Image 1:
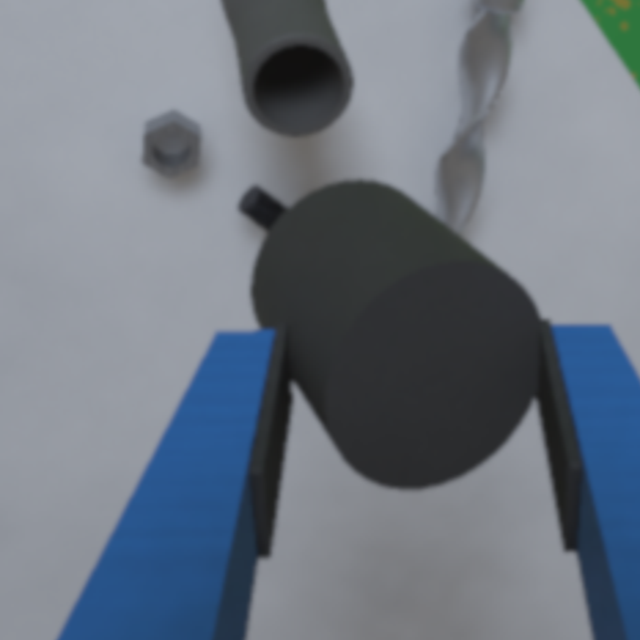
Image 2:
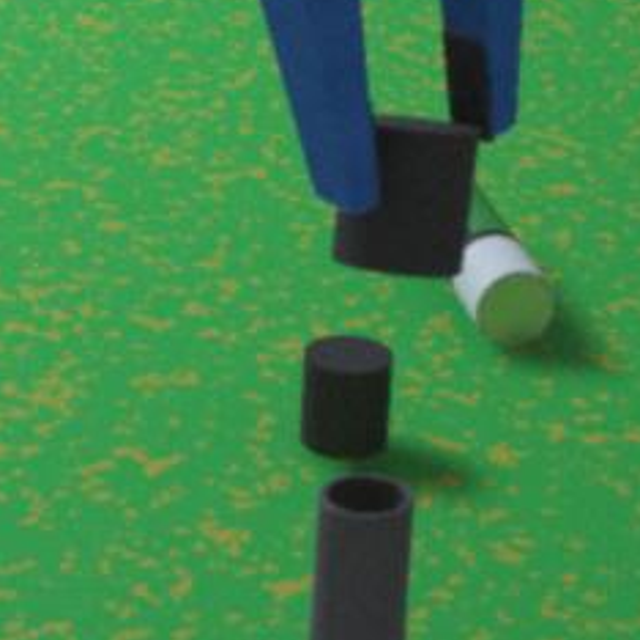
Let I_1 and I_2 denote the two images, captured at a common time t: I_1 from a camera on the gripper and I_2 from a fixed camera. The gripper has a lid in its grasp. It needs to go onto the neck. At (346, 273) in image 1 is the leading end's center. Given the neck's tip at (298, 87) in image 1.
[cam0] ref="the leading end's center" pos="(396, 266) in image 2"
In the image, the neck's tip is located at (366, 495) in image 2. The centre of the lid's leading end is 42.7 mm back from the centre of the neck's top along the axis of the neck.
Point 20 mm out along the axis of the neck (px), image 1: (316, 149)
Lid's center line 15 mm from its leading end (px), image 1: (403, 336)
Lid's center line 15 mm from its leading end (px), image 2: (407, 172)
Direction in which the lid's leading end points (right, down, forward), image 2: [-0.11, 0.97, 0.21]
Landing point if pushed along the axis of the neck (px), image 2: (380, 503)
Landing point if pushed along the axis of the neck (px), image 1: (300, 109)
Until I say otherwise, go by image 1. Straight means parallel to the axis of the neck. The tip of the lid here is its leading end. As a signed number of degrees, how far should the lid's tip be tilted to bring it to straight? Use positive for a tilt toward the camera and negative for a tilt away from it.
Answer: +6°
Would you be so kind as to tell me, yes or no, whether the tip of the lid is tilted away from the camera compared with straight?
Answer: Yes
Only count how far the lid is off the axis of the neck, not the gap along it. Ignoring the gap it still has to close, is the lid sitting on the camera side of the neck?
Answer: No
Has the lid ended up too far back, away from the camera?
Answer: Yes
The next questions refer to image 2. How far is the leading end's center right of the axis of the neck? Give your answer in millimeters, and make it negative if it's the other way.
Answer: +2.5
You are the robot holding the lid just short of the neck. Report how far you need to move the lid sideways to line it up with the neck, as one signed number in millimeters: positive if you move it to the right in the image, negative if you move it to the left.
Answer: -2.5 mm
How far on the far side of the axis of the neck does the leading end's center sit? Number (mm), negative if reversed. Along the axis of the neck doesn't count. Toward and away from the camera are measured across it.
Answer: -2.5
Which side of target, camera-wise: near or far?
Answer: Near.
